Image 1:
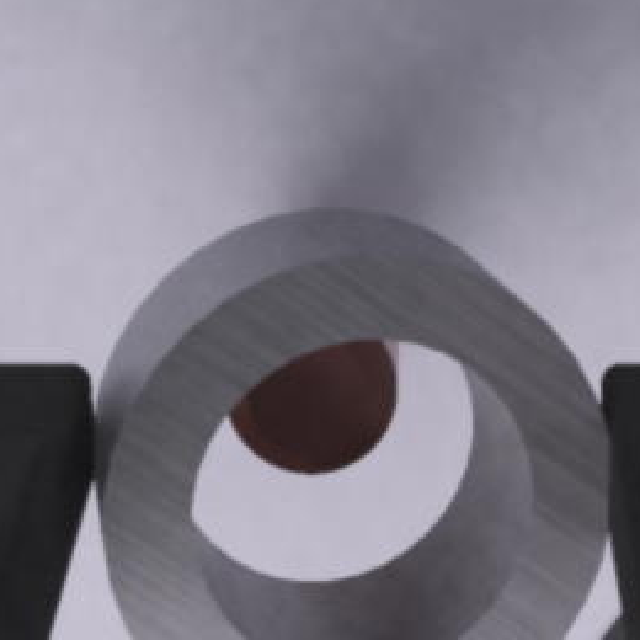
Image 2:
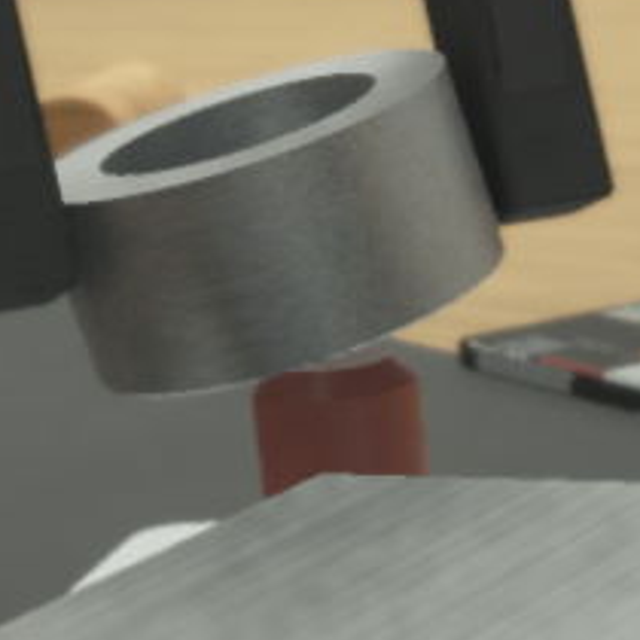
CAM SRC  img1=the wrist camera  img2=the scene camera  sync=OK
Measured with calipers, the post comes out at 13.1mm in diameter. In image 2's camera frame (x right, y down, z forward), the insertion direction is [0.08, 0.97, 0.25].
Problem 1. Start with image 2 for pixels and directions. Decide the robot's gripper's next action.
Tilt the held part's tail end 12° right and 4° farther from the camera, pivoting on its leading end. Then slide it straight on.
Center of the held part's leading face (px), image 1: (324, 433)
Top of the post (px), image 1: (309, 397)
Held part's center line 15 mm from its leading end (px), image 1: (363, 505)
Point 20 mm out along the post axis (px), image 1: (291, 485)
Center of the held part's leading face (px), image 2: (303, 312)
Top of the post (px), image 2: (332, 359)
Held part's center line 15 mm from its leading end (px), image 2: (240, 131)
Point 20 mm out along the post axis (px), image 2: (302, 102)
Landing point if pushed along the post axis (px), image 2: (308, 358)
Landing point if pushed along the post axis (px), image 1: (326, 418)
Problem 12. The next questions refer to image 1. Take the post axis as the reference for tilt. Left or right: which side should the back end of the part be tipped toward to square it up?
Left
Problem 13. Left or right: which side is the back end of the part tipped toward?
Right
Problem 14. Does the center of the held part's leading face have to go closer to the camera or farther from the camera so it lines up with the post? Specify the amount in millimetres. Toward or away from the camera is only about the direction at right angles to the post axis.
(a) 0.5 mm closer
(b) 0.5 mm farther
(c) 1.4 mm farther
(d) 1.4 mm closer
d
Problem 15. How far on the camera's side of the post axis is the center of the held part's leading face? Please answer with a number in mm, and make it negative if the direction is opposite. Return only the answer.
-1.4
